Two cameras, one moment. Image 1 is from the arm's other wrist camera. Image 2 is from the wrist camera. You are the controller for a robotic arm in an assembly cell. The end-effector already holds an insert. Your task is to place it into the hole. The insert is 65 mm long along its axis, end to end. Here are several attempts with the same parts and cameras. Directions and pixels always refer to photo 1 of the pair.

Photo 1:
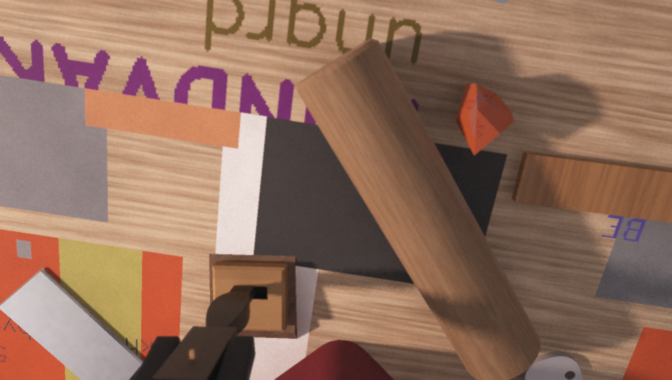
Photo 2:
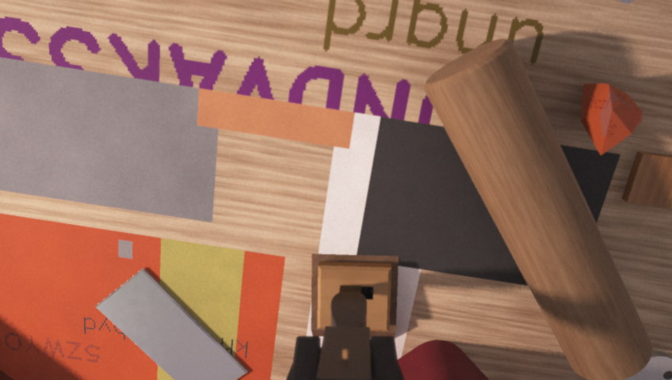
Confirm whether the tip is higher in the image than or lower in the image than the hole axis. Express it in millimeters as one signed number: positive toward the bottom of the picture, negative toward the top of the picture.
-1
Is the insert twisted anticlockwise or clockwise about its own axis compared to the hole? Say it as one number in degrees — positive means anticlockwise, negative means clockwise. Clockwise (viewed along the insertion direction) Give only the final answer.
1
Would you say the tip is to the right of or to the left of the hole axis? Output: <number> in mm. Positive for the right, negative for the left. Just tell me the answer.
-4

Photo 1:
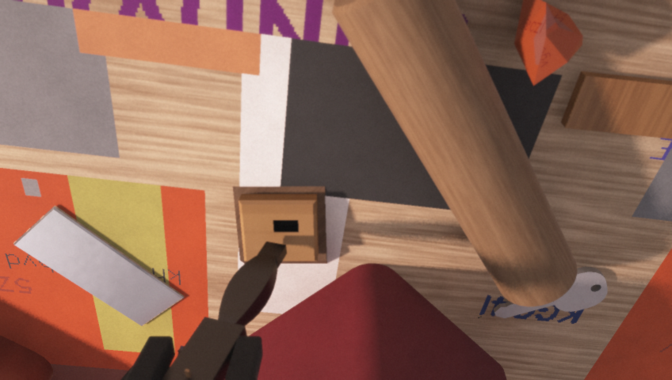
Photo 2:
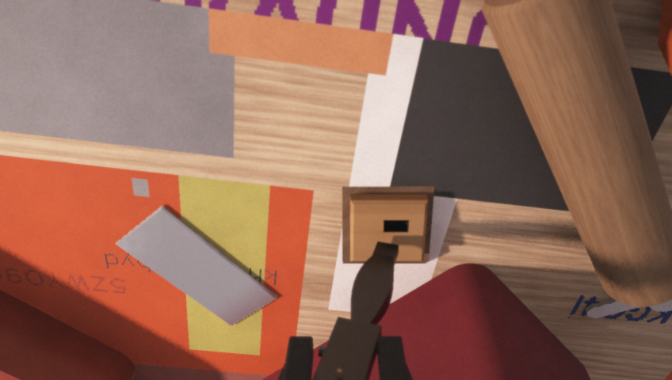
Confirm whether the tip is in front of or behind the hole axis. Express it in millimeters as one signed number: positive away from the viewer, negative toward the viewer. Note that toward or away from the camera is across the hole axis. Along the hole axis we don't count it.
6
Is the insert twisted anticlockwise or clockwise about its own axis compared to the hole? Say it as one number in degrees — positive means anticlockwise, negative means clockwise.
0
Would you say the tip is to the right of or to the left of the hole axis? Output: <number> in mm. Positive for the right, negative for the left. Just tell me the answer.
-1
